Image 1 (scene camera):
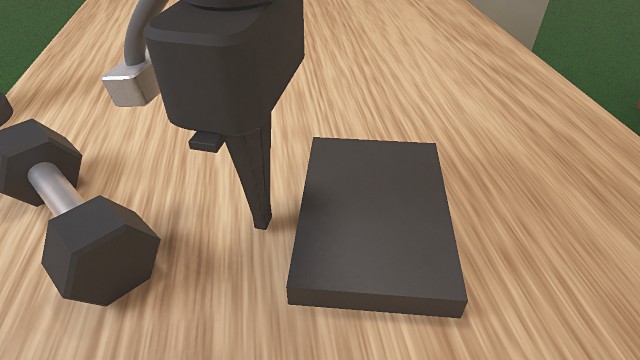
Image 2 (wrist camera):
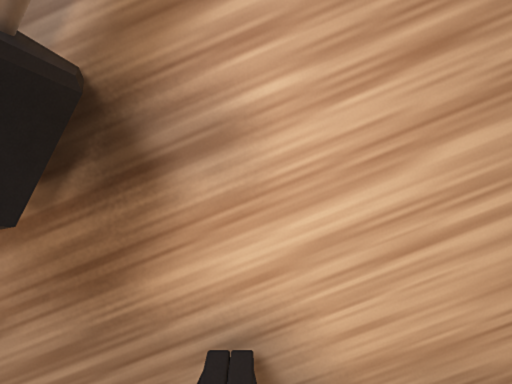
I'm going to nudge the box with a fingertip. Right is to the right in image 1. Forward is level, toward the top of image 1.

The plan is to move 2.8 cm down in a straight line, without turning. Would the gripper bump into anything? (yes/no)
yes
